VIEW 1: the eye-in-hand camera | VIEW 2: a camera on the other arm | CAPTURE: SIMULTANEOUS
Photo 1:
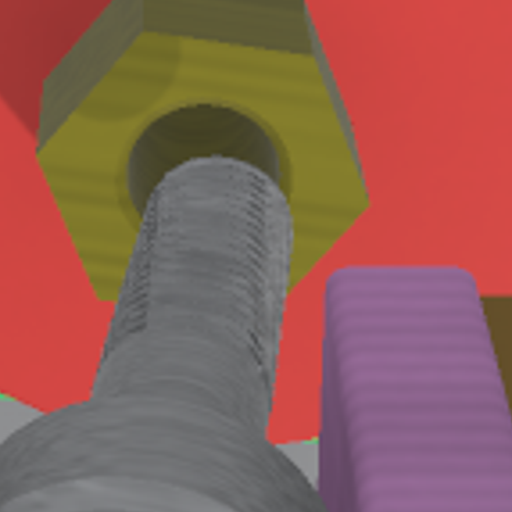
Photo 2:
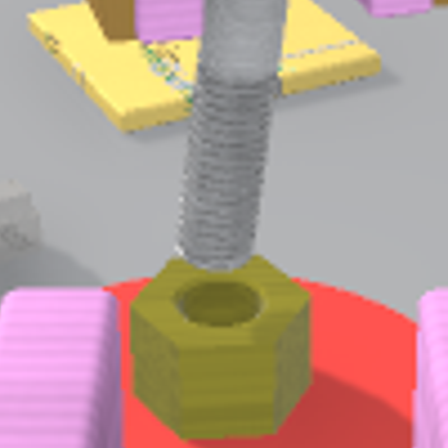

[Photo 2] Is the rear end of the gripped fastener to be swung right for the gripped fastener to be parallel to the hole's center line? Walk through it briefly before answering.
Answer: Tip at (214, 250)
20 mm back along its center line: (237, 73)
If it were straight, that would be at (211, 71)
The difference has a component of 25.2 px right
At about 10.64 px/mm, that's 25.2 / 10.64 = 2.4 mm
Its rear end leans asin(2.4 / 20) = 7° that way, so its tip points left
Answer: No

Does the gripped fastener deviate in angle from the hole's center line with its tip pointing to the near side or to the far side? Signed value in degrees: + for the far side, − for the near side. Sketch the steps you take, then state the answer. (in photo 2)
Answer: If it were straight, the gripped fastener would be seen about 57° from end-on
It's seen about 57° from end-on
Its rear end leans 57 - 57 = 0°
Answer: 0
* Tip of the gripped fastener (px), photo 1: (218, 224)
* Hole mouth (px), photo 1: (203, 180)
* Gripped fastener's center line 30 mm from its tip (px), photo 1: (160, 497)
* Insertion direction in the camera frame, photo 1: [0.00, -0.35, 0.94]
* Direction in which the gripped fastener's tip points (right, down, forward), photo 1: [0.11, -0.30, 0.95]
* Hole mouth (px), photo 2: (220, 299)
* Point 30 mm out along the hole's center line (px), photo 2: (217, 31)
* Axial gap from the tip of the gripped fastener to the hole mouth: 5.9 mm
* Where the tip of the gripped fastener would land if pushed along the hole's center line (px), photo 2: (214, 300)
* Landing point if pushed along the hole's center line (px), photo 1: (215, 180)
